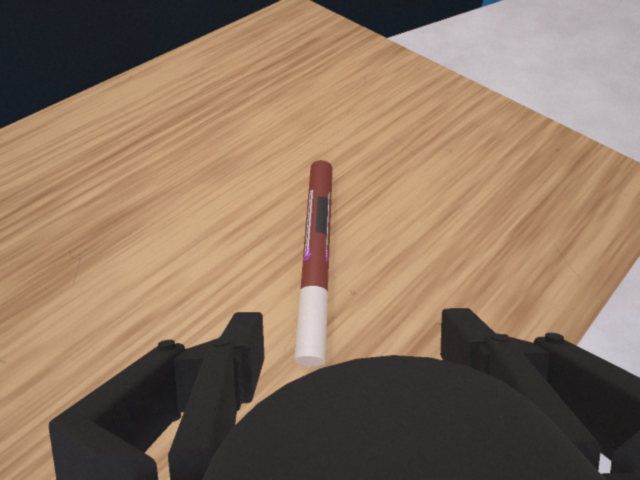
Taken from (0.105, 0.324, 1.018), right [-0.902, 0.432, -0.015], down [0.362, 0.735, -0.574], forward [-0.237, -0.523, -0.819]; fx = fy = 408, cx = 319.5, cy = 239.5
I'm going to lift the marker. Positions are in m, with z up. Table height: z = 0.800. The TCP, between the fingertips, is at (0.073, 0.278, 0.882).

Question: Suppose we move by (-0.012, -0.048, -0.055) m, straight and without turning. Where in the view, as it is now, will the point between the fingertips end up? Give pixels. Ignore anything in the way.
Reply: (323, 287)

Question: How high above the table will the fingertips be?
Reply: 0.026 m

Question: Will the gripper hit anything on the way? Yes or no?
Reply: No
